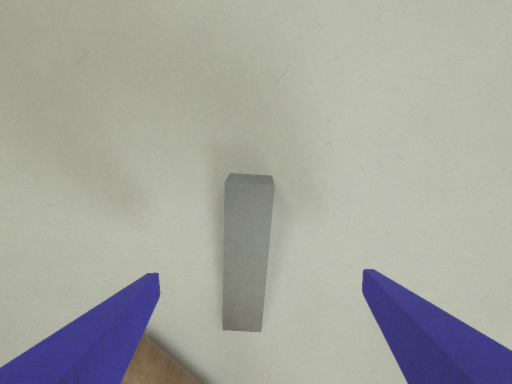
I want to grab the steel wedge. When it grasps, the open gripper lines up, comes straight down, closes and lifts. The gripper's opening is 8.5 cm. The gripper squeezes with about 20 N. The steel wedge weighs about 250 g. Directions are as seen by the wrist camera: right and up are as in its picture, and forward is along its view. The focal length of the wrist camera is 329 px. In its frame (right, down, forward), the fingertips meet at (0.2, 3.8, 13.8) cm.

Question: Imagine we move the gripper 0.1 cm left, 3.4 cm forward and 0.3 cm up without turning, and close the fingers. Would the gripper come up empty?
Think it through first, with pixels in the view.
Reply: Open fingertips: (176, 259) and (339, 256)
Their height above the table: 1.2 cm
Way in: clear.
The fingers overlap it by 0.6 cm from their tips.
Width at the pads: 2.2 cm
Once gripped, the pads press on it head-on.
Weight: about 250 g
Center of mass: (246, 240), 0.9 cm horizontally from the middle of where it's gripped
The pads can hold that.
Answer: No.
